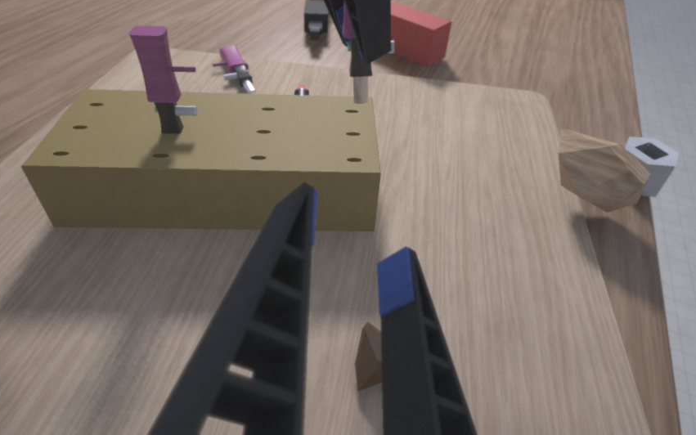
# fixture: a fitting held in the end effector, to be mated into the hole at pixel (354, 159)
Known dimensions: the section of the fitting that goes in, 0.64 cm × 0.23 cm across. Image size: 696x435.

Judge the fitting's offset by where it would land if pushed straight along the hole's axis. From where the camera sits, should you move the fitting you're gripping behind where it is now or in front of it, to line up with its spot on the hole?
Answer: In front
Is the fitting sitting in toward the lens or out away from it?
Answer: out
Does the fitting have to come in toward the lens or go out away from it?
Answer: in
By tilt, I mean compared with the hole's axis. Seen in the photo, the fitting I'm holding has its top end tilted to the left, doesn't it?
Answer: Yes
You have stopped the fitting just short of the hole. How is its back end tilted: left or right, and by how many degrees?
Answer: Left, 3°
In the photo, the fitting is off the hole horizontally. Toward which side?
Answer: The right side
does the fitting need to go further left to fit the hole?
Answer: yes
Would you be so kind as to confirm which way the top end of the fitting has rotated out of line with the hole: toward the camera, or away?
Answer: Toward
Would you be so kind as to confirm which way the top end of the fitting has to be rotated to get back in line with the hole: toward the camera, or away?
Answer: Away
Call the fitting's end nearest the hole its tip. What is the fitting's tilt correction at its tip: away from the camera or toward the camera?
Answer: The tip needs 5° toward the camera.
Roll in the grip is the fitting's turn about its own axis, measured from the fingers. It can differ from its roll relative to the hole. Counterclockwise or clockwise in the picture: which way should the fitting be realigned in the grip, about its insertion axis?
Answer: counterclockwise
